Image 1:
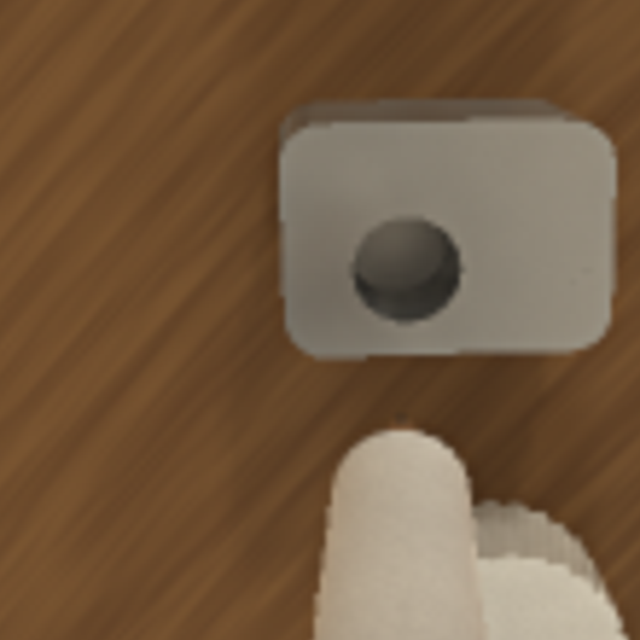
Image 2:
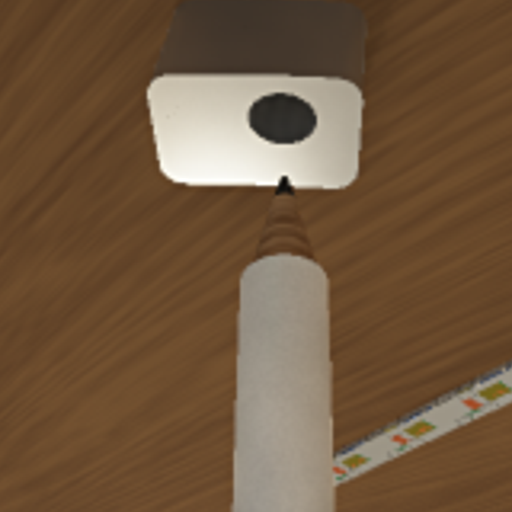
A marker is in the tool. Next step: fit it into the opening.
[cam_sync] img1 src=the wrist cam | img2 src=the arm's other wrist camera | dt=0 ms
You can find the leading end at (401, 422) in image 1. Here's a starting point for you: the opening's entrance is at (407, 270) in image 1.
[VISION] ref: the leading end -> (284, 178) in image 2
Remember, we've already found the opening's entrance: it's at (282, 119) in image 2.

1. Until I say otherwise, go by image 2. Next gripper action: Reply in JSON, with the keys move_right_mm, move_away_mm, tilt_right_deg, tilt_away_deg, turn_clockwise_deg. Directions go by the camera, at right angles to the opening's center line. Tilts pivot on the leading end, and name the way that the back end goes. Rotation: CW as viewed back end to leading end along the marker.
{"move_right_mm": -2.4, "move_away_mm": 14.5, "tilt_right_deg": -5, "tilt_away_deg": 0, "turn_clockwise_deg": 0}
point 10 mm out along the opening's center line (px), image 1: (412, 283)
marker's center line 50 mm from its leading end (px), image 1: (400, 557)
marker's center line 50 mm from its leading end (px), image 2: (283, 367)
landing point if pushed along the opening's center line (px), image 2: (298, 77)
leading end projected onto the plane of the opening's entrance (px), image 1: (383, 353)
